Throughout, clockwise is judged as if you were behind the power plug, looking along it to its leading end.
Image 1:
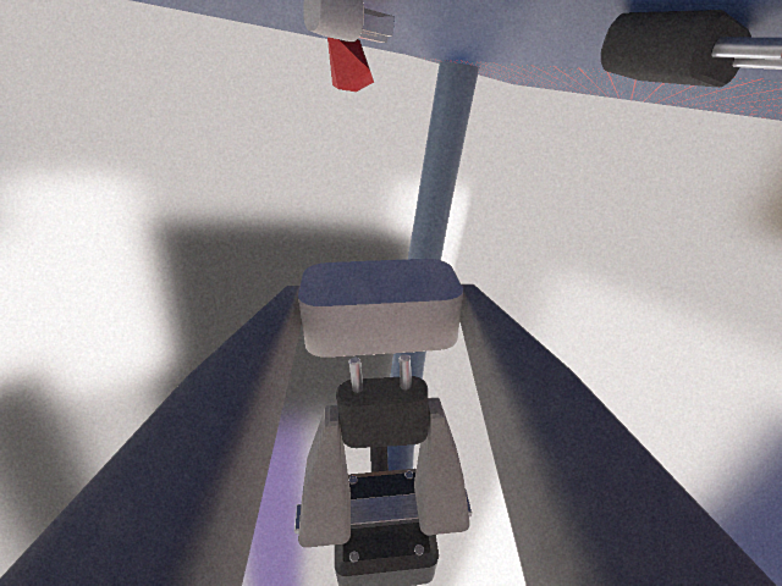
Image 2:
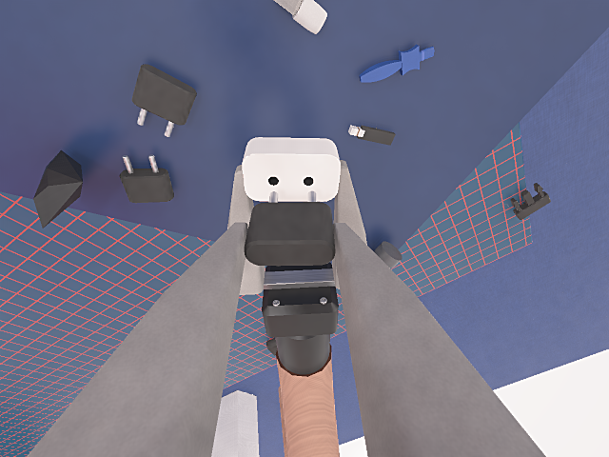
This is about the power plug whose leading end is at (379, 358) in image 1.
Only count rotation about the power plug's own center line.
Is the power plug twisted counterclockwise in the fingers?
Yes
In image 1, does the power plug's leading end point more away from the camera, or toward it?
Toward
